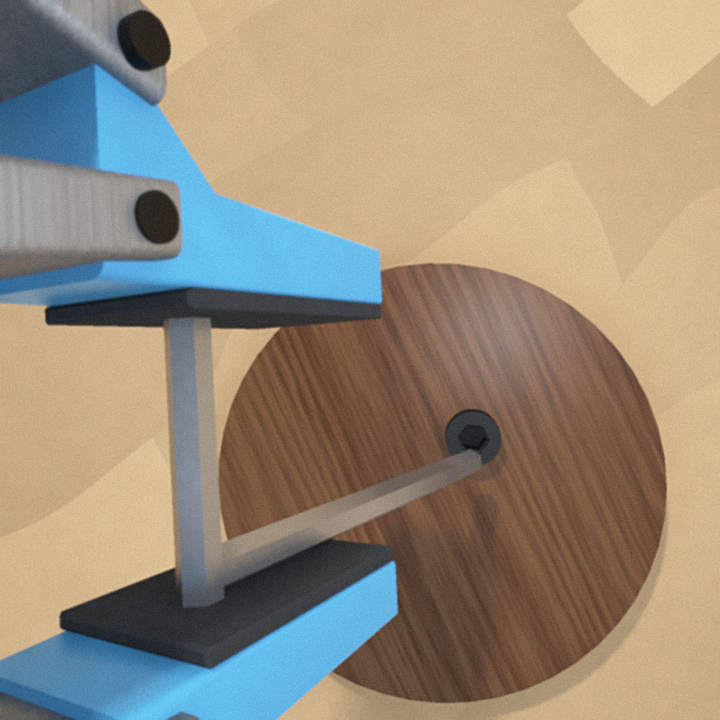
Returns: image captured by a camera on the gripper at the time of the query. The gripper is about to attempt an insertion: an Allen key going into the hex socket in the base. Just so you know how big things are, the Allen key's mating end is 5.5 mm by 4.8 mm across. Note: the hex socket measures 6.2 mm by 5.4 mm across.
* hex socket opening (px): (473, 439)
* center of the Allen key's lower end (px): (471, 461)
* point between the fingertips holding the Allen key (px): (321, 431)
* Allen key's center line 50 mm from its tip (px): (355, 510)
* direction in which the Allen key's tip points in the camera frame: [0.52, -0.02, 0.85]
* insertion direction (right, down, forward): [0.12, -0.05, 0.99]
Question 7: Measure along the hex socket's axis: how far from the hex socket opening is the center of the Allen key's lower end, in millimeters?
Unclear when looking along the axis: probably 0 to 13 mm. A side view would settle it.
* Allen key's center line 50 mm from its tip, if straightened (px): (490, 530)
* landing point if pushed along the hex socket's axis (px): (469, 453)
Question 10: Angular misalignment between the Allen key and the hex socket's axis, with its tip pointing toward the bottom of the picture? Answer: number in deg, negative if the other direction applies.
1
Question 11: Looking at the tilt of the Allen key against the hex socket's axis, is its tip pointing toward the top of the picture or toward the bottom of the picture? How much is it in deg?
down, 1°
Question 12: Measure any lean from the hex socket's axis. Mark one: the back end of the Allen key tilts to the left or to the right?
left
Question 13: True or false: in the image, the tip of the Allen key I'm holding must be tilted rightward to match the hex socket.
False
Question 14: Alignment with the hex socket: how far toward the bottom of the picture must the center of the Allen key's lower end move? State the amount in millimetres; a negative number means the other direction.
-3.5
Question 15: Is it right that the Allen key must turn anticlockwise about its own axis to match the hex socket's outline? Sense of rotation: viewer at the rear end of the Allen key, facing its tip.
yes
